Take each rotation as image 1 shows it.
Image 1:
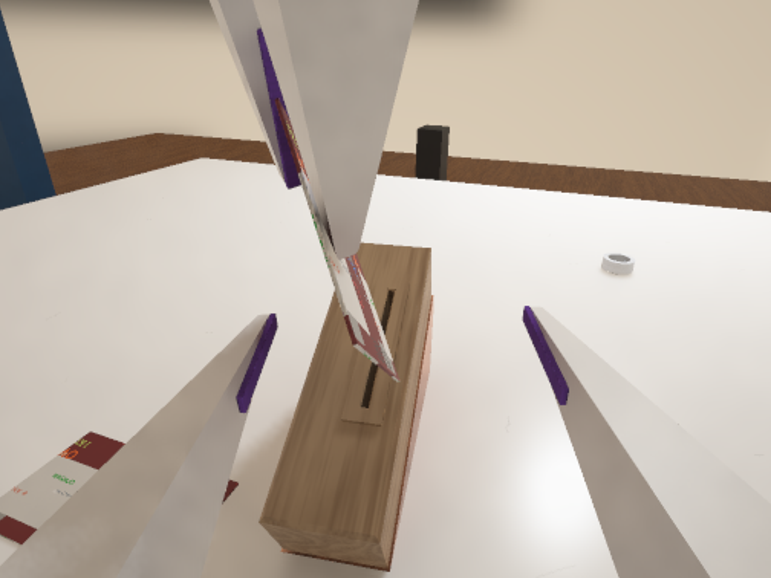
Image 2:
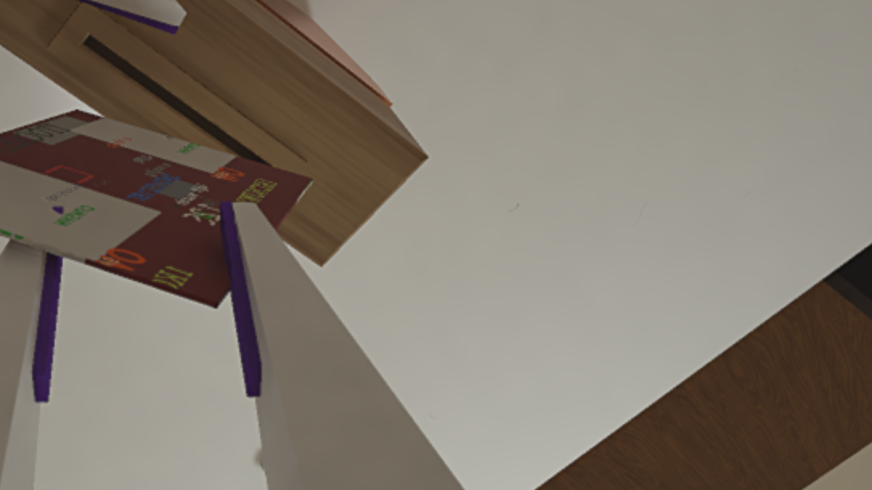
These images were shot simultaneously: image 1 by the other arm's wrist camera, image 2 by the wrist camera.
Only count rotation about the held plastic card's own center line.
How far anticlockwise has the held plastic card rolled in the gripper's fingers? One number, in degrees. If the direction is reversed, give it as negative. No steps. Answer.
-15
